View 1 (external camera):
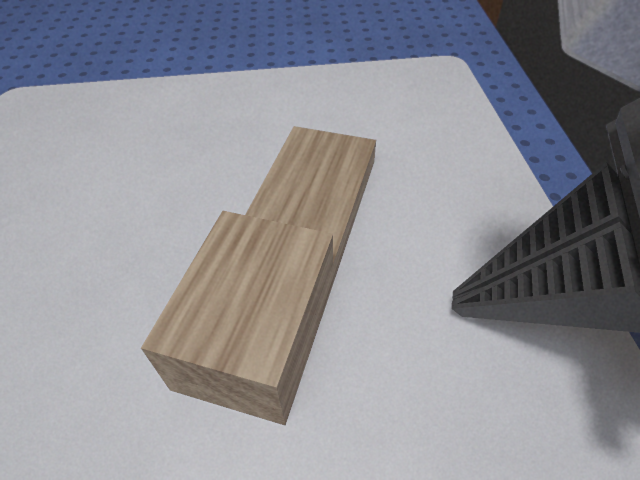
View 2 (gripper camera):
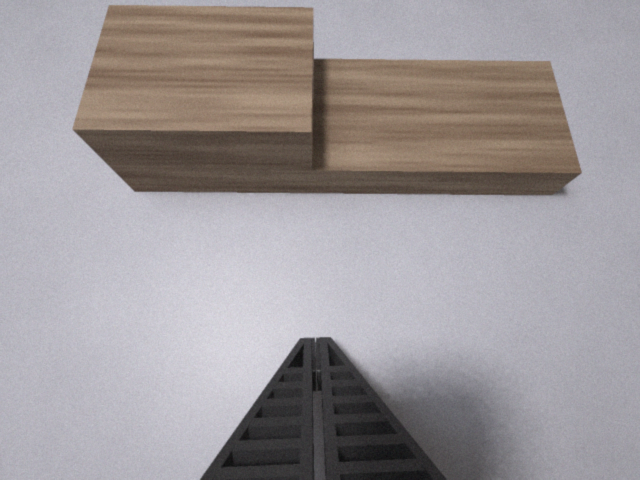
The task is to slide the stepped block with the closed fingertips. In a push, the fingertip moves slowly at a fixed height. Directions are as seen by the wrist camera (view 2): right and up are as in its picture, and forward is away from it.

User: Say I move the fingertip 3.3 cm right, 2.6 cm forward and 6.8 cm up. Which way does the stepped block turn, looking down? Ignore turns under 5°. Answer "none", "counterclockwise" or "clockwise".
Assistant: counterclockwise

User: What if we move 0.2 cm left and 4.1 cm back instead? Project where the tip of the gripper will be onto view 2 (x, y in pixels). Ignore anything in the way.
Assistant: [300, 411]
